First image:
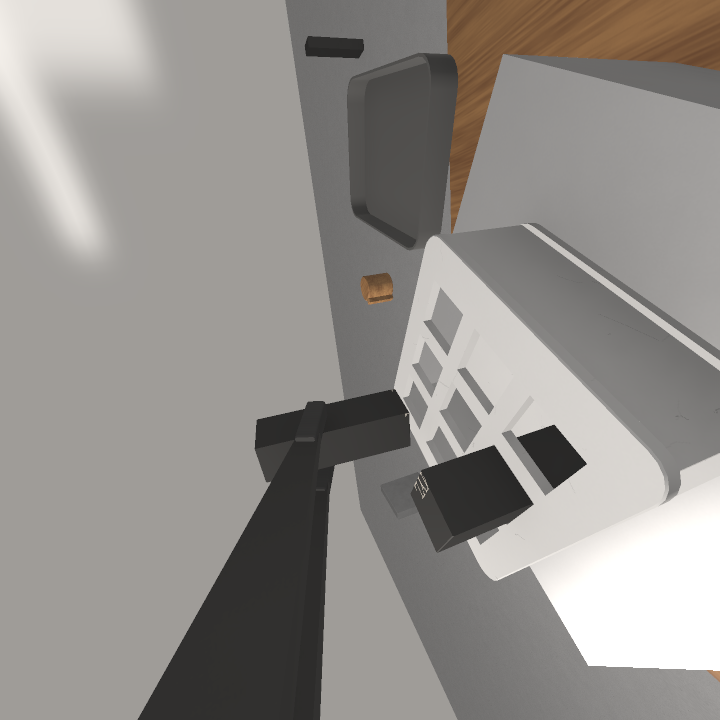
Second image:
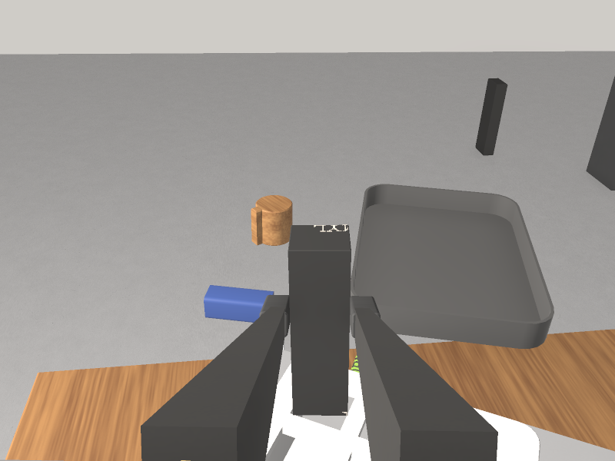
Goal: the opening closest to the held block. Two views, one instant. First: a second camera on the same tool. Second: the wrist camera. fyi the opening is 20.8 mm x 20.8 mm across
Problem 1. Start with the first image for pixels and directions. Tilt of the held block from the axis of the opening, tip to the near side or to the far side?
Near side
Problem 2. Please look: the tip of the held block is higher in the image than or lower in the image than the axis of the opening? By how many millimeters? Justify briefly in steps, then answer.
Tip at (402, 416), opening at (414, 401)
Gap along the axis ≈ 9.5 mm
Pushed straight in, it lands at (420, 411)
Its miss has a component of 10.9 px toward the bottom of the picture
Scale that way ≈ 2.04 px/mm
Offset = 10.9 / 2.04 = 5.3 mm
=> Lower, 5.3 mm
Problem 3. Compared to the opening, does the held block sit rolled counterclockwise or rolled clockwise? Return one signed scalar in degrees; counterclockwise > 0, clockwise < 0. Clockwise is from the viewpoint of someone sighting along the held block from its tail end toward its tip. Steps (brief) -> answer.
Across its tip, its midline runs from (401, 399) to (403, 432)
Matched to the opening, that would run from (404, 405) to (401, 426)
So it's rolled about 21° counterclockwise
=> 21
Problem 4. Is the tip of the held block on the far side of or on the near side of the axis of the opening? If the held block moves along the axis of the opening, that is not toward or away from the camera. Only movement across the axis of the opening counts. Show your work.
The first image: tip at (402, 416), opening at (414, 401)
The second image: tip at (320, 397), opening at (324, 402)
Let g be the gap along the axis, d the offset away from the first image's camera, and s the offset downward in the first image
s ≈ 5.4 mm
In the first image it looks 7.4 mm out along the axis: 0.92 g + 0.38 d - 0.01 s = 7.4
In the second image it looks -1.6 mm across the axis (right is positive): -0.68 d - 0.73 s = -1.6
Solving: g = 9.5 mm, d = -3.4 mm
=> Near side
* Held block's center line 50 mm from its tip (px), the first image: (299, 441)
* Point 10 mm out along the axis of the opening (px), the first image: (396, 406)
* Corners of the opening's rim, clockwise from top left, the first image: (409, 373), (428, 406), (419, 429), (402, 397)
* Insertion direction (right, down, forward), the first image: [0.94, -0.21, 0.27]
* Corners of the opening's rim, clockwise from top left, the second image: (310, 377), (357, 392), (340, 430), (289, 413)
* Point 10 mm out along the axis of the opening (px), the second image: (325, 384)
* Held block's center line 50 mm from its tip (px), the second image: (319, 282)
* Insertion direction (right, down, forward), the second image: [-0.03, 0.86, 0.51]
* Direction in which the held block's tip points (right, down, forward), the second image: [0.01, 0.91, 0.42]
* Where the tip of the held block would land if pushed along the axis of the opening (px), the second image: (319, 414)
